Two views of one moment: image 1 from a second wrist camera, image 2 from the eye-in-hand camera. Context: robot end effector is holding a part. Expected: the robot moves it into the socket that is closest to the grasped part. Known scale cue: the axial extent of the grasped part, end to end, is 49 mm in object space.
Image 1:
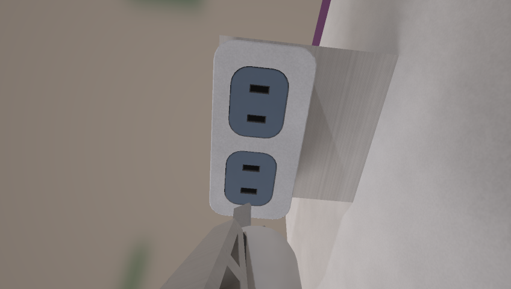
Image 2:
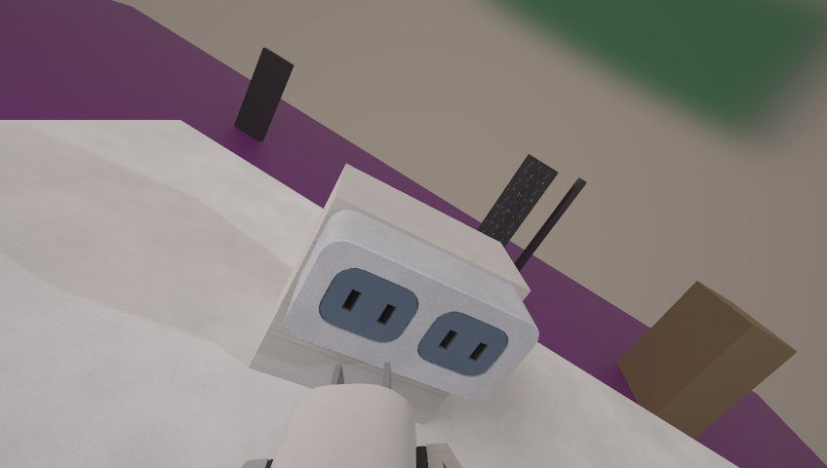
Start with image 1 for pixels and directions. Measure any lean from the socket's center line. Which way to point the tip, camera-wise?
Away from the camera.
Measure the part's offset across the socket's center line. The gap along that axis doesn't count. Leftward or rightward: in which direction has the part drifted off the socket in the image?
Rightward
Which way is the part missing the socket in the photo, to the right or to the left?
It's missing it to the right.
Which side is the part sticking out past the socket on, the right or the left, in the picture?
right
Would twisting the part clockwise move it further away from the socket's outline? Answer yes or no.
No
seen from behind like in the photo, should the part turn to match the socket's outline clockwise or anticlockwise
clockwise
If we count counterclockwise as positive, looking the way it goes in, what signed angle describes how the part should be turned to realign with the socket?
-32°
